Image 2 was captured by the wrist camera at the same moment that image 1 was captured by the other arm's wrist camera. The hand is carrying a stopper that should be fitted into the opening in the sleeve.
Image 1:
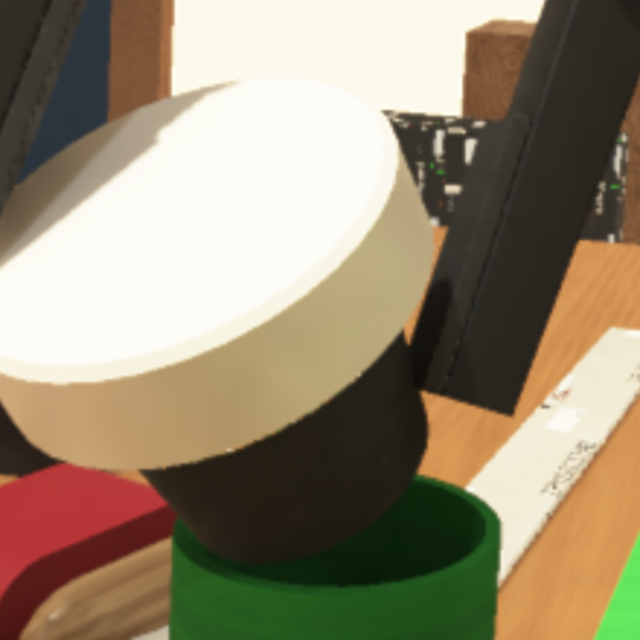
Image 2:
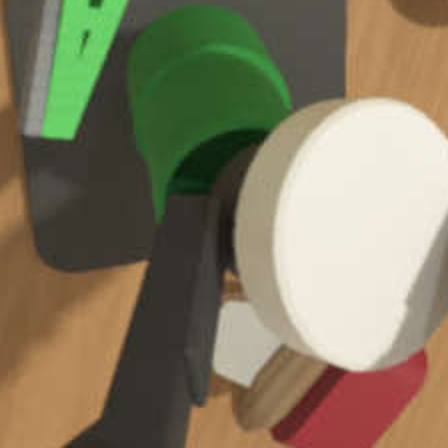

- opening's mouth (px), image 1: [340, 524]
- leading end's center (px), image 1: [307, 461]
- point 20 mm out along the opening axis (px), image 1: [350, 334]
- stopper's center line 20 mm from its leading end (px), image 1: [231, 318]
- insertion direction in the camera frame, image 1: [-0.08, 0.99, 0.15]
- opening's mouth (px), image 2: [240, 196]
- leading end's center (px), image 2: [266, 212]
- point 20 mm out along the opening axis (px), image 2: [261, 259]
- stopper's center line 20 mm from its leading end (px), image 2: [331, 222]
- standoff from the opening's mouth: 7 mm
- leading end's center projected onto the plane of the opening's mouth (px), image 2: [258, 193]
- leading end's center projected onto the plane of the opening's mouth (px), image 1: [304, 526]

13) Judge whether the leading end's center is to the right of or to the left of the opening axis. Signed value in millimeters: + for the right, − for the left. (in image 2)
3

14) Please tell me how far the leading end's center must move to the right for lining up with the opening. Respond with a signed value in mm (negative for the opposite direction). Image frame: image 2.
-3

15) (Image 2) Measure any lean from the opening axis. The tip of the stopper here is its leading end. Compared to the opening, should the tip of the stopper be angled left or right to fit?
Right.

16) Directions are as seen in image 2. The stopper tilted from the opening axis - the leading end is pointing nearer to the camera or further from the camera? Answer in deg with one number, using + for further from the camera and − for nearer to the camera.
16.5

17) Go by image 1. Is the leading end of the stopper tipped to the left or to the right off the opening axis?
right

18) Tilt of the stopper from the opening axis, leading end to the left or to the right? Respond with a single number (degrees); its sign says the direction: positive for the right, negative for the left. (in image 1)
21.8
